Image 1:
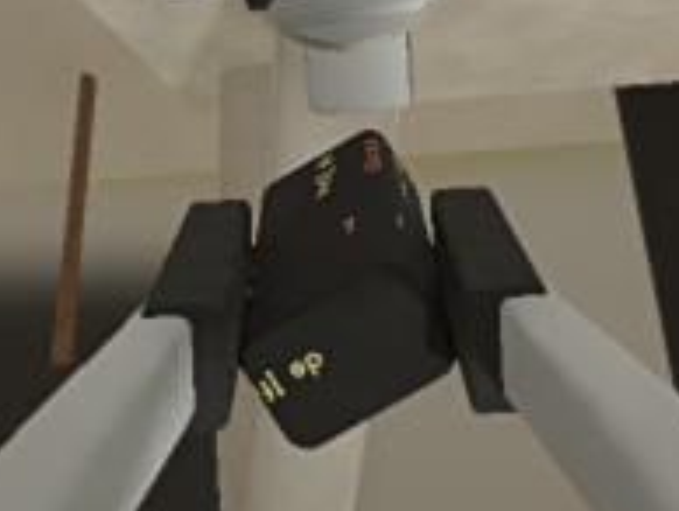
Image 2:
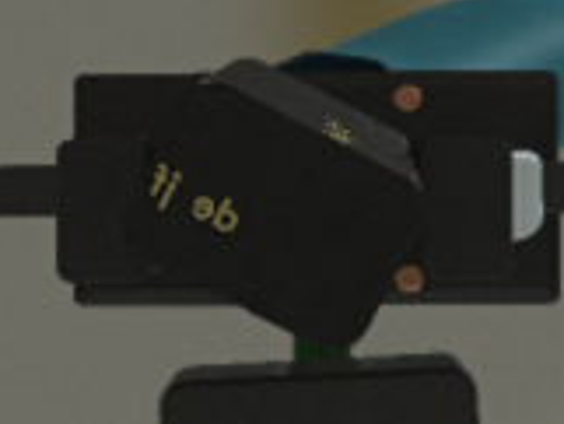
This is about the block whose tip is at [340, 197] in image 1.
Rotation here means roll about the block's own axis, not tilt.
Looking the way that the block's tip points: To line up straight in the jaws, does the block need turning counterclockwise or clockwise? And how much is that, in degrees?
clockwise, 28°
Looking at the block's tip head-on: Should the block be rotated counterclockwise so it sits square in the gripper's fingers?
yes
